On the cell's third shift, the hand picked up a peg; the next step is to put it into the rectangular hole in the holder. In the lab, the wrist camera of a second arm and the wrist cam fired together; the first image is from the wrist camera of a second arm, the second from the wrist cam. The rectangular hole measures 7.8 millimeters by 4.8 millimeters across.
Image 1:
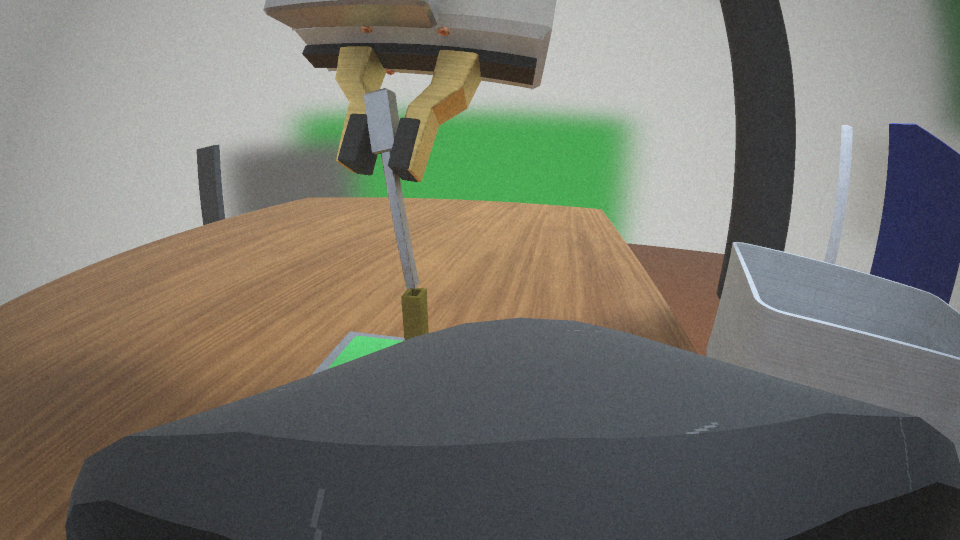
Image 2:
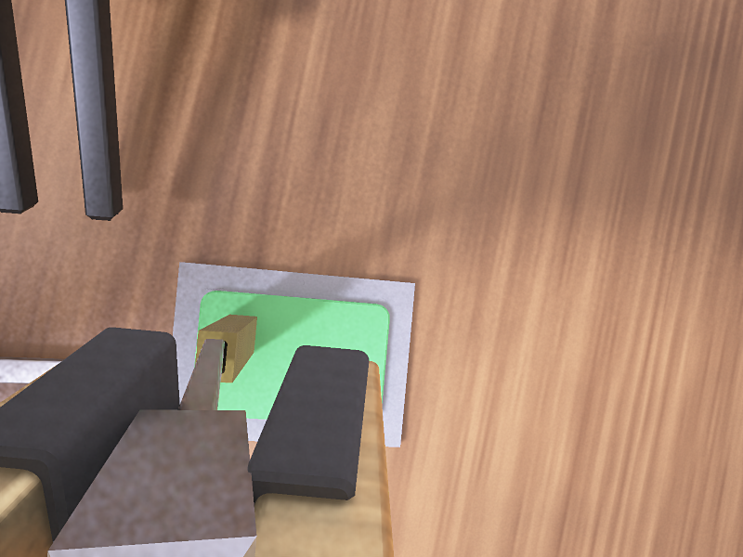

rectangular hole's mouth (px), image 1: (414, 292)
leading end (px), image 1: (413, 286)
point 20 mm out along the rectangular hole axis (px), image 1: (412, 249)
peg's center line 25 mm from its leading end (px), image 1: (402, 231)
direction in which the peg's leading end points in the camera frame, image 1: [0.14, 0.94, 0.30]
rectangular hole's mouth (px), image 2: (215, 356)
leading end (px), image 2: (213, 355)
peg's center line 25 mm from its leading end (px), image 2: (207, 380)
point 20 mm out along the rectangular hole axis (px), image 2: (194, 375)
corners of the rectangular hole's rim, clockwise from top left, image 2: (206, 339), (227, 340), (224, 374), (203, 373)
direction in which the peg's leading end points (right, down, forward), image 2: [-0.29, -0.01, 0.96]
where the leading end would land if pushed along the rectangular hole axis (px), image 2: (216, 352)
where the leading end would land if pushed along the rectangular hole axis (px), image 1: (413, 293)
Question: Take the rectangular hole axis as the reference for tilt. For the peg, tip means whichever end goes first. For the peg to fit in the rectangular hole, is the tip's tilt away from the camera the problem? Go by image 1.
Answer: No
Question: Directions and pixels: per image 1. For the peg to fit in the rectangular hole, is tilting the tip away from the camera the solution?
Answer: Yes
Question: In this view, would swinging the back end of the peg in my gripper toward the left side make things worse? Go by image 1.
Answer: Yes
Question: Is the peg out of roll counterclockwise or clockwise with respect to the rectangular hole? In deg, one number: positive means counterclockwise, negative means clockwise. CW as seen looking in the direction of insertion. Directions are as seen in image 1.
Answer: 0
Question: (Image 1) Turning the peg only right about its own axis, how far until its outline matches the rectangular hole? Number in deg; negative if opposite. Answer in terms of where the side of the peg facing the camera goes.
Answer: 0
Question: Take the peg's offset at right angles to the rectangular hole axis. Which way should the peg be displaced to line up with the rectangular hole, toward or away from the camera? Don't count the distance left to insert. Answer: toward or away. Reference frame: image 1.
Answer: away
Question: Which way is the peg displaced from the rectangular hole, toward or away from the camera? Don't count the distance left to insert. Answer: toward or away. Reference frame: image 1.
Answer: toward
